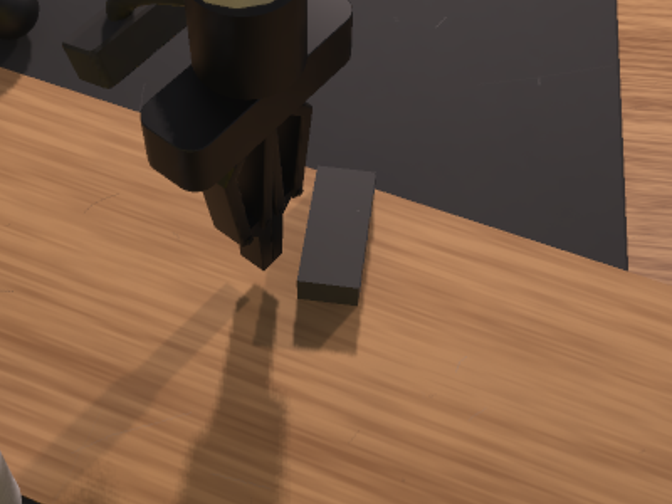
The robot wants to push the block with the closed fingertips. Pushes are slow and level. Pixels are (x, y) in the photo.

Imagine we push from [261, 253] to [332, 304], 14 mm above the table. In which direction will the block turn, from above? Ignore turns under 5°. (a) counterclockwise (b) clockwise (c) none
a
